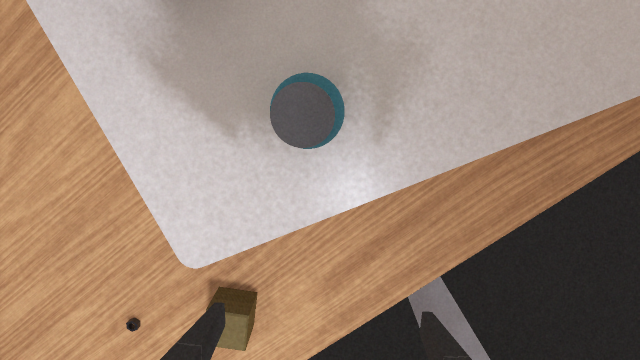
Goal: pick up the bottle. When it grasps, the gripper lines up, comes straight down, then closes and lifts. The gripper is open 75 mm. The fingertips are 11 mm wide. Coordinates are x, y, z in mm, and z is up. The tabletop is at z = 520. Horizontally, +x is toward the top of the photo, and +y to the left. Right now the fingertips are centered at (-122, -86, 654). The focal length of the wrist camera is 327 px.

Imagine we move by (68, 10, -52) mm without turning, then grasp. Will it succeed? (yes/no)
yes

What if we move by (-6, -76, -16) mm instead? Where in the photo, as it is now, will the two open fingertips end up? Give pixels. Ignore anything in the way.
(411, 304) and (588, 311)

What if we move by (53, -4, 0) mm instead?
(225, 180) and (446, 187)

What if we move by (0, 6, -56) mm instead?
(245, 246) and (381, 252)
